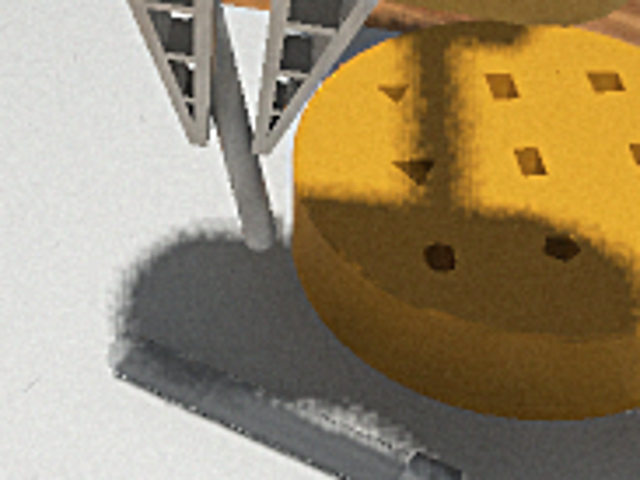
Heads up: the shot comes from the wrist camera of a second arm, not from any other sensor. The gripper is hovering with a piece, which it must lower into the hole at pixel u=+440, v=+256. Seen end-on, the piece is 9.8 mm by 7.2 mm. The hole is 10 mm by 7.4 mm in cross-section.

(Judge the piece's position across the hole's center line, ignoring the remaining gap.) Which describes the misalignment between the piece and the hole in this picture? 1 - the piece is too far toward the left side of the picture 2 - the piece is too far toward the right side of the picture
1
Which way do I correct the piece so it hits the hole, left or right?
right
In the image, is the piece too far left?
Yes
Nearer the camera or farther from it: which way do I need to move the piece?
Farther from it.
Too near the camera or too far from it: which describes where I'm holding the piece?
Too near the camera.
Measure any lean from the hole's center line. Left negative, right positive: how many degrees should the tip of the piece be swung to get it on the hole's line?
-10°
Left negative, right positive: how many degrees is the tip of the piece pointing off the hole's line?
10°
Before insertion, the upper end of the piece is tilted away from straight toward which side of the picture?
Left
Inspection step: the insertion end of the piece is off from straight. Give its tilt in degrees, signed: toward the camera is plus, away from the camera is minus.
-2°
